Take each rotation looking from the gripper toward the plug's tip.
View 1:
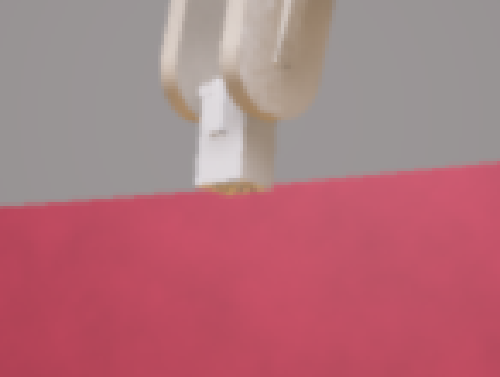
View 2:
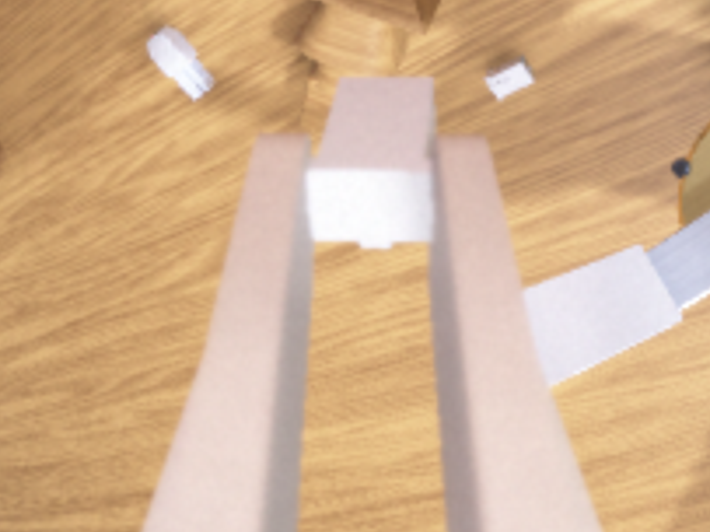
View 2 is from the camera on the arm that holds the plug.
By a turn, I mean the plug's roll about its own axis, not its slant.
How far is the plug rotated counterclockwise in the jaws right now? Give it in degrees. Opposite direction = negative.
5
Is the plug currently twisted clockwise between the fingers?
no
